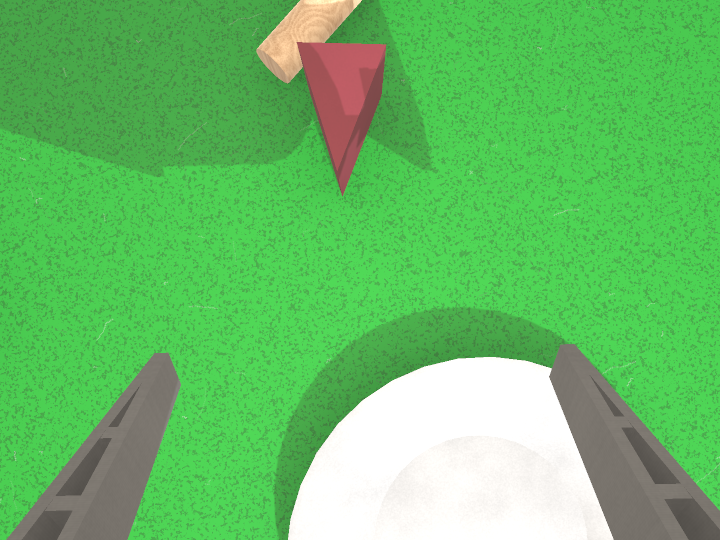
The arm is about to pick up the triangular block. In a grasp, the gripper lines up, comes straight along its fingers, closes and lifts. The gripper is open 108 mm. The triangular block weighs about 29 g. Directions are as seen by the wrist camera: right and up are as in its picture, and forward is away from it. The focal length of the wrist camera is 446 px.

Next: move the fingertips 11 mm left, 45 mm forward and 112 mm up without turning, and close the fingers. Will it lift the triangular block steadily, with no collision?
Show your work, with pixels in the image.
Open fingertips: [194, 52] and [474, 45]
Their height above the table: 32 mm
Way in: clear.
The fingers overlap it by 18 mm from their tips.
Width at the pads: 32 mm
Once gripped, the pads press on it head-on.
Weight: about 29 g
Center of mass: [342, 109]
The pads can hold that.
Answer: Yes.

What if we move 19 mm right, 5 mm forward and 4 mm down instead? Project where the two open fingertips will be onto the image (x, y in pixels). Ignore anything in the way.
[246, 376] and [610, 369]

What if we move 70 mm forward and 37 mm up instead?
[240, 250] and [485, 245]
